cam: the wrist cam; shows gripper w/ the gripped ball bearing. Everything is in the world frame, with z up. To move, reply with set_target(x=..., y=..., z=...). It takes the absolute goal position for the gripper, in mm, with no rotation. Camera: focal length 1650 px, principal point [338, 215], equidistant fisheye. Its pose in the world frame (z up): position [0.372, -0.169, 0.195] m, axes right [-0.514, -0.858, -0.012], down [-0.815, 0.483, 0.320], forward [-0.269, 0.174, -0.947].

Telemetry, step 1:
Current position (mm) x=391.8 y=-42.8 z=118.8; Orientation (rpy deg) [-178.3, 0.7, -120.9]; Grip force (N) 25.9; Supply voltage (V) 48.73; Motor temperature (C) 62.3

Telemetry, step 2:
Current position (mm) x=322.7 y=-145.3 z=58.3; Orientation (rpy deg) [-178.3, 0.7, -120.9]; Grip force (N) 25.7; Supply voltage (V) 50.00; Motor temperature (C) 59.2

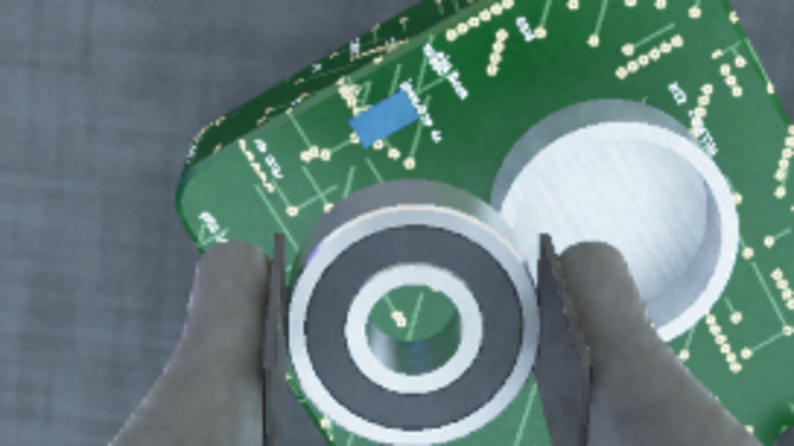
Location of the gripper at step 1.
x=391.8 y=-42.8 z=118.8

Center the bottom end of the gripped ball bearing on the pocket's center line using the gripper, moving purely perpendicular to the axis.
set_target(x=307.1, y=-163.3, z=58.3)

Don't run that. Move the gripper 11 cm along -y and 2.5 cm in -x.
set_target(x=297.7, y=-255.3, z=58.3)
